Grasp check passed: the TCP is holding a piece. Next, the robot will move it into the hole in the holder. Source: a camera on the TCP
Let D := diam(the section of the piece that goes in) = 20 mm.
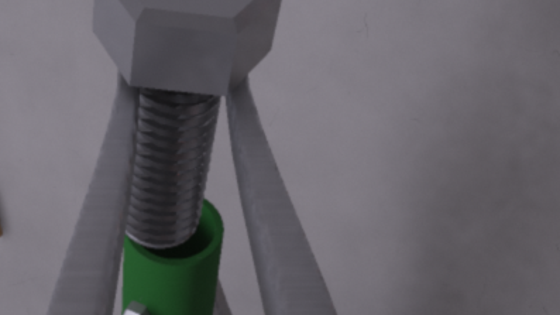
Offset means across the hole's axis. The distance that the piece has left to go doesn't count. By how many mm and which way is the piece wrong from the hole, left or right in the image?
4.1 mm left
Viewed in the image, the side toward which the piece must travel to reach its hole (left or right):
Right
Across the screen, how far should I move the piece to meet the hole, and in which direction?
4.1 mm to the right
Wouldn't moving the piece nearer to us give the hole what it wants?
No
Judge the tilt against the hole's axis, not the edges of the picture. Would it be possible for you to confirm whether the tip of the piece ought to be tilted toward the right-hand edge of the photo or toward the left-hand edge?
It ought to be tilted toward the right-hand edge.
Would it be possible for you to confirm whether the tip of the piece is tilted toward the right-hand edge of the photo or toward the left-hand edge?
It is tilted toward the left-hand edge.
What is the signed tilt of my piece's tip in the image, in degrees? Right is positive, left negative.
-2.9°
